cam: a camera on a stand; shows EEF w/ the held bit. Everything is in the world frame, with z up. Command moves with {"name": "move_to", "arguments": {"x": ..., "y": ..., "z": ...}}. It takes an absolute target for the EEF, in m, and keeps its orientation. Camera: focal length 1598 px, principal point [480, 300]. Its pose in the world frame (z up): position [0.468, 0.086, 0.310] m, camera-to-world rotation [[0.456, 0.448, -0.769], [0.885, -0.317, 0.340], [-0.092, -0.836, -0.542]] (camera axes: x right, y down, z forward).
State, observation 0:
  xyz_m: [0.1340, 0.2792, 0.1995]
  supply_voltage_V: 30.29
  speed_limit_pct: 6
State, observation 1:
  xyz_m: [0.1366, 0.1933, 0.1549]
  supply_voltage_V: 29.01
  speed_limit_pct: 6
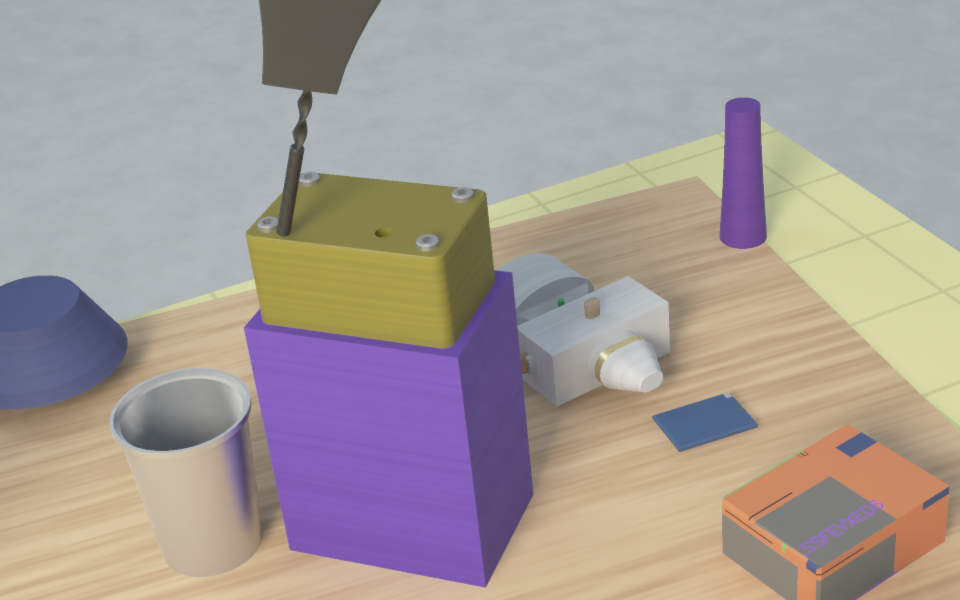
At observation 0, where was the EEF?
[0.1340, 0.2792, 0.1995]

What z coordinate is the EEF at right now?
0.1549 m

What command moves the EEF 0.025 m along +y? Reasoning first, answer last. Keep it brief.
Now at [0.1366, 0.1933, 0.1549]
Move by [0.0000, 0.0250, 0.0000]
x: 0.1366 + 0.0000 = 0.1366
y: 0.1933 + 0.0250 = 0.2183
z: 0.1549 + 0.0000 = 0.1549
Answer: {"name": "move_to", "arguments": {"x": 0.1366, "y": 0.2183, "z": 0.1549}}

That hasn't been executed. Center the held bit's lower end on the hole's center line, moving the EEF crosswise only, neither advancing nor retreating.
{"name": "move_to", "arguments": {"x": 0.1497, "y": 0.2158, "z": 0.1549}}

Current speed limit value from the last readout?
6%
